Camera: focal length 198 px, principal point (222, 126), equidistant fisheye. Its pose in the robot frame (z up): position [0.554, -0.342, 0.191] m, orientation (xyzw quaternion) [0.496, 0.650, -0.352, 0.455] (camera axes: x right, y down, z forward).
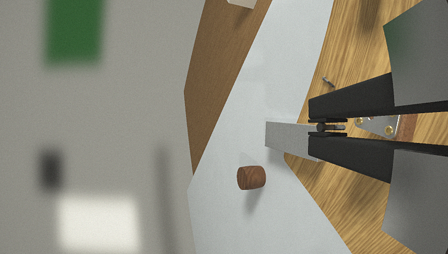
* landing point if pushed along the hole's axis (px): (374, 127)
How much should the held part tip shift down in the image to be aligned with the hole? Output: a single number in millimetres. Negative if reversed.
-7.9
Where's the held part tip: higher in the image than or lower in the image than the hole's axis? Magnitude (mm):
7.9 mm lower
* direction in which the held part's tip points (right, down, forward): [0.94, 0.01, 0.34]
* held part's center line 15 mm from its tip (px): (328, 127)
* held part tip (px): (343, 127)
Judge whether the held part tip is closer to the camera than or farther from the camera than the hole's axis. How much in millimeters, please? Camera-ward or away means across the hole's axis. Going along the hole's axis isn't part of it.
3.9 mm closer
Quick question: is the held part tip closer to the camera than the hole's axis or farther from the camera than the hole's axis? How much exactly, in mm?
3.9 mm closer
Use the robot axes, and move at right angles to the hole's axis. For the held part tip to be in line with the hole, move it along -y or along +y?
-y
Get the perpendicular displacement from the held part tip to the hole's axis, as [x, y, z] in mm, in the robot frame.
[-6.9, -5.4, 0.0]
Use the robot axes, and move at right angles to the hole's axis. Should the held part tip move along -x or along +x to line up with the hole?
-x
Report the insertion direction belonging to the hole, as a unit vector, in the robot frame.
[0.00, 0.00, -1.00]
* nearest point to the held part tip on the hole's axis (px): (339, 113)
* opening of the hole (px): (370, 116)
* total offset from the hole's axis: 8.8 mm
